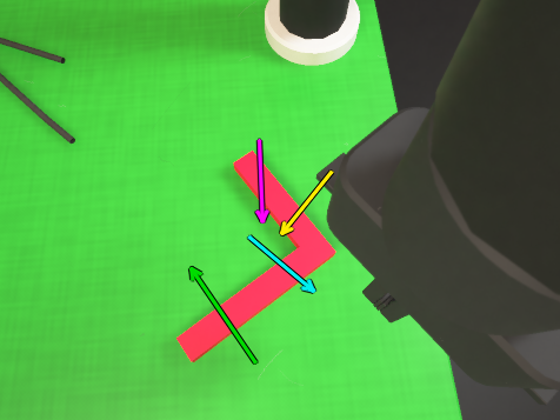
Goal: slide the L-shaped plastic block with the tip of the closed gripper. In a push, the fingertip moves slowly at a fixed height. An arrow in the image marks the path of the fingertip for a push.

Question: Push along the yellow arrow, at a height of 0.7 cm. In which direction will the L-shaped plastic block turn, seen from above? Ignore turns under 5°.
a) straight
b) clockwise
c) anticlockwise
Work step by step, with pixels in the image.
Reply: The push goes from (331, 172) to (282, 233).
In the image, it goes mostly down.
The center of mass is at (265, 254).
The push's line passes through the center of mass.
Pushing down, through the center of mass, slides it with almost no turn.
Answer: a
